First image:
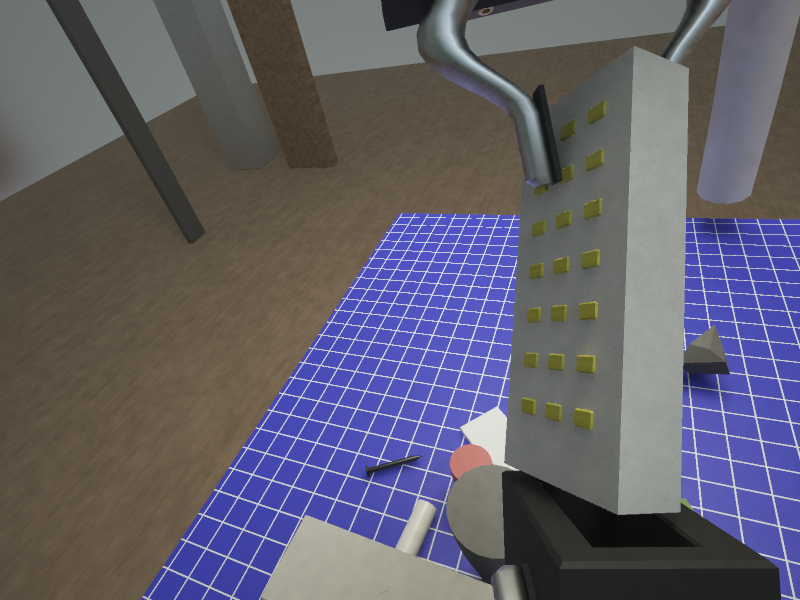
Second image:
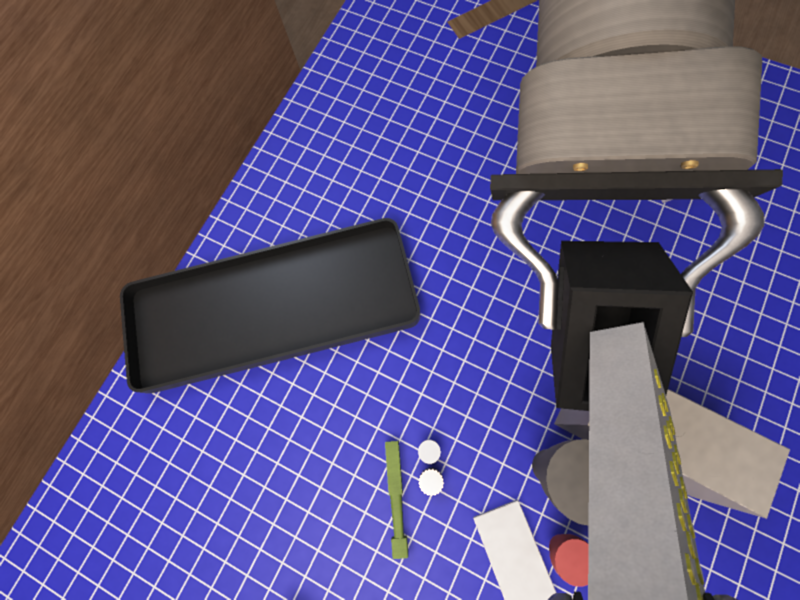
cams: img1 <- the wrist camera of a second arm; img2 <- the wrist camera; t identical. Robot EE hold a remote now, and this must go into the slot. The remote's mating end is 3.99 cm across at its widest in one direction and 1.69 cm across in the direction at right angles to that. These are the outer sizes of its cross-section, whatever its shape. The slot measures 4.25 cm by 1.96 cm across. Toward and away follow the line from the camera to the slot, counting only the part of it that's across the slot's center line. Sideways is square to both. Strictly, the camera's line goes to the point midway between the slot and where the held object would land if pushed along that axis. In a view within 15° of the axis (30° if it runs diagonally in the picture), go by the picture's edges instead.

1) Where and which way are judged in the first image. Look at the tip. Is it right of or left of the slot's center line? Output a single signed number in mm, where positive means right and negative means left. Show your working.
Tip at (579, 484), slot at (600, 502)
Gap along the axis ≈ 3.3 mm
Pushed straight in, it lands at (580, 498)
Its miss has a component of 20.4 px left
Scale that way ≈ 4.54 px/mm
Offset = 20.4 / 4.54 = 4.5 mm
So: -4.5
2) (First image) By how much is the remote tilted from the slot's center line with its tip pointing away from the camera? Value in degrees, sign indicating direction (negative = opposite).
-5
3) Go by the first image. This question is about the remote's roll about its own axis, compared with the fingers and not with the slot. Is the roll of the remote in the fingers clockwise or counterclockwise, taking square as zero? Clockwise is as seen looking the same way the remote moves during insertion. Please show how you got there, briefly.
Across its tip, its midline runs from (551, 484) to (606, 484)
Square in the fingers, that would run from (544, 480) to (615, 488)
So it's rolled about 24° counterclockwise
So: Counterclockwise
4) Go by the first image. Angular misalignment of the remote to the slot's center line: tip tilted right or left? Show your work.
Tip at (579, 484)
50 mm back along its center line: (588, 282)
If it were straight, that would be at (570, 280)
The difference has a component of 18.2 px right
At about 4.24 px/mm, that's 18.2 / 4.24 = 4.3 mm
Its back end leans asin(4.3 / 50) = 5° that way, so its tip points left
So: Left
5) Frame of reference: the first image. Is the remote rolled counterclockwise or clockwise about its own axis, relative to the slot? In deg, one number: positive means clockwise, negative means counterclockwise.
-22
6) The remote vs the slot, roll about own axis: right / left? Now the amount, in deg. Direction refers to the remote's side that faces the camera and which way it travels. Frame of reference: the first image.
22° right
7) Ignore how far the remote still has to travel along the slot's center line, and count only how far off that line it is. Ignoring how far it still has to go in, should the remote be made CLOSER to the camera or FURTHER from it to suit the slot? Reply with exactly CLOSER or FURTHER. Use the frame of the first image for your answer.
CLOSER
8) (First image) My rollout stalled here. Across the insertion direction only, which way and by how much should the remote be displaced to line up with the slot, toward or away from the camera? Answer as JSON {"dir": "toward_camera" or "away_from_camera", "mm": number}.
{"dir": "toward_camera", "mm": 1.4}
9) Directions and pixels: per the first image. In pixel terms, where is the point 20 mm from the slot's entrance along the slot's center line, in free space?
(596, 417)
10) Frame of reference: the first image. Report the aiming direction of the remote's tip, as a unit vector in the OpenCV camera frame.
[-0.09, 0.99, -0.12]
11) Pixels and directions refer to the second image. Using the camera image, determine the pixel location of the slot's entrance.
(619, 359)
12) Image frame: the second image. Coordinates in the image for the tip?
(630, 372)
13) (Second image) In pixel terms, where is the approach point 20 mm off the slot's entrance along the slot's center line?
(630, 395)
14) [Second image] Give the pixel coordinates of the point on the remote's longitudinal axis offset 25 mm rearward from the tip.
(636, 423)
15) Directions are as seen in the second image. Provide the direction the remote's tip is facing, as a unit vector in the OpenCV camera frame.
[0.33, -0.52, 0.79]
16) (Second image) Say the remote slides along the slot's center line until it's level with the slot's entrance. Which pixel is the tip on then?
(629, 366)
